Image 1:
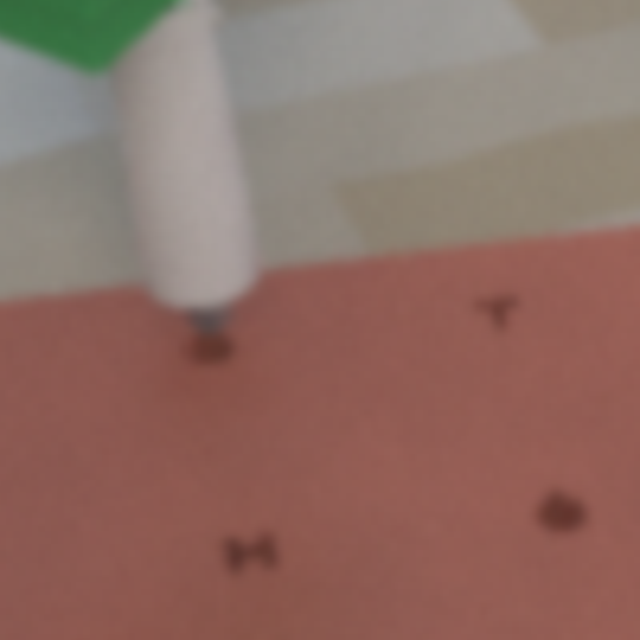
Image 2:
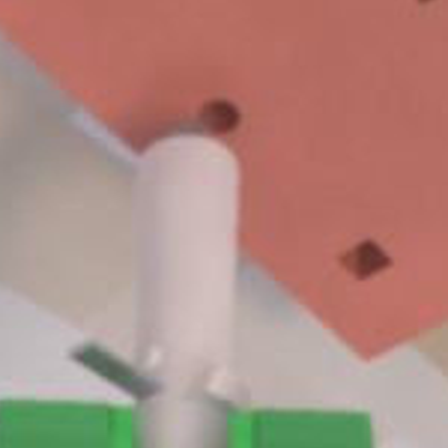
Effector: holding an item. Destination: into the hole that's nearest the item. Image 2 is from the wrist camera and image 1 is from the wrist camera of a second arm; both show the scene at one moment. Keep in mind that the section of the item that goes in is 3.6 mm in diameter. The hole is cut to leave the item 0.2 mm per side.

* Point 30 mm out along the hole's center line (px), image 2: (208, 355)
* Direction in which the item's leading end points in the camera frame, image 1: [0.16, 0.72, 0.68]
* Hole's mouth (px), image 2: (218, 117)
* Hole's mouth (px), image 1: (207, 348)
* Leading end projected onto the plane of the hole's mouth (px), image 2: (188, 128)
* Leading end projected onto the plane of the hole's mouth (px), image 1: (211, 322)
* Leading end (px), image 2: (188, 131)
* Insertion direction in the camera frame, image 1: [0.05, 0.70, 0.72]

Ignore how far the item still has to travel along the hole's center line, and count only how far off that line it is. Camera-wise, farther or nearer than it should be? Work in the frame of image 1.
Farther

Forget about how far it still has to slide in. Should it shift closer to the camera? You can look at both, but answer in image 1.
Yes

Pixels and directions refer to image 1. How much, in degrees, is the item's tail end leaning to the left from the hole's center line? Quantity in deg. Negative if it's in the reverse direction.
6

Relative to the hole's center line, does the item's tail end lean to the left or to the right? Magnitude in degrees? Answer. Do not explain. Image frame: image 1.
Left, 6°
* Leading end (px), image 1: (211, 319)

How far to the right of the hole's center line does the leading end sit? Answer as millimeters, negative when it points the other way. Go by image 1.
0.4

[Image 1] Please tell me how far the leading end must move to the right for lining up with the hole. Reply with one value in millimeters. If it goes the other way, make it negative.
-0.4
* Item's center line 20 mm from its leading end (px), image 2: (184, 300)

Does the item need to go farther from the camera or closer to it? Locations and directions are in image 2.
Closer to the camera, by 1.5 mm.

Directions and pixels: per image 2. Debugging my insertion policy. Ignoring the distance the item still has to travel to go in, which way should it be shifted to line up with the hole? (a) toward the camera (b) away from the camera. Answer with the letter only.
a

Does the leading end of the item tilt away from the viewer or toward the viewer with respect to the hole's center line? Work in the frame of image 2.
Toward
